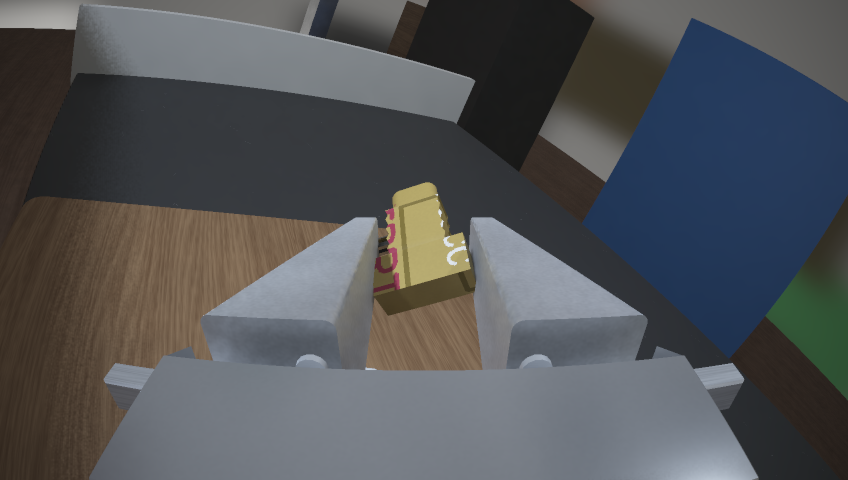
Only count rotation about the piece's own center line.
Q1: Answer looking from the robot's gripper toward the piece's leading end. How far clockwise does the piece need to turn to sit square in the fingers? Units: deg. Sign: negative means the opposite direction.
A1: 18
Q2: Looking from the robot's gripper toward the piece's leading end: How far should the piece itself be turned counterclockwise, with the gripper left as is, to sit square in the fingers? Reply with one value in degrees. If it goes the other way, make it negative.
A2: -18
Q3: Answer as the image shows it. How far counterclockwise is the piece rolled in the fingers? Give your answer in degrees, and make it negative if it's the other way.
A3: 18
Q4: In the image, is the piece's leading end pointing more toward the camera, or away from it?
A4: Away
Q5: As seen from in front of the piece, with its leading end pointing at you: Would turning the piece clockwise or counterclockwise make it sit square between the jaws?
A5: Counterclockwise
